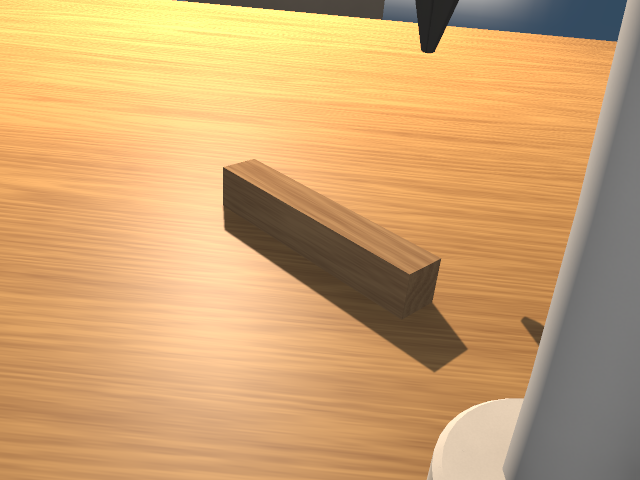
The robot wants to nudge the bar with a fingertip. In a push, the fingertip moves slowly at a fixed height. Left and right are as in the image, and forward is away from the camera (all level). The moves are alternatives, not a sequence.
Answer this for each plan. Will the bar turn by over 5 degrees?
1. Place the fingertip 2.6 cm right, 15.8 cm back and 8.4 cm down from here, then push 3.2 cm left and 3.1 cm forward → No
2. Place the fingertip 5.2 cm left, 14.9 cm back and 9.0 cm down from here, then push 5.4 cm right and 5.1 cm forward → Yes
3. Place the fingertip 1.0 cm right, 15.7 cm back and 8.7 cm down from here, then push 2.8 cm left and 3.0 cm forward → No
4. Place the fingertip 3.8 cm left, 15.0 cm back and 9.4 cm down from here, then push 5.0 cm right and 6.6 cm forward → Yes
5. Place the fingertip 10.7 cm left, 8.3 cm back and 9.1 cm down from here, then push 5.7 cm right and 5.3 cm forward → Yes
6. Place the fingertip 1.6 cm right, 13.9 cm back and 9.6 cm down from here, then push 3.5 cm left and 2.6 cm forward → No
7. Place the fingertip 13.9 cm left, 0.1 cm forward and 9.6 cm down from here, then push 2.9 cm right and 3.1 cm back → No
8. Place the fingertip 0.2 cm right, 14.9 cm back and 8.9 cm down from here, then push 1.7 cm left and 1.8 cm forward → No
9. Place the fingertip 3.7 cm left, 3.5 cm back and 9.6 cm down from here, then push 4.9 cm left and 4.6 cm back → Yes
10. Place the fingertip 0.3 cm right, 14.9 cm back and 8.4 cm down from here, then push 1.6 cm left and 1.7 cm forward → No
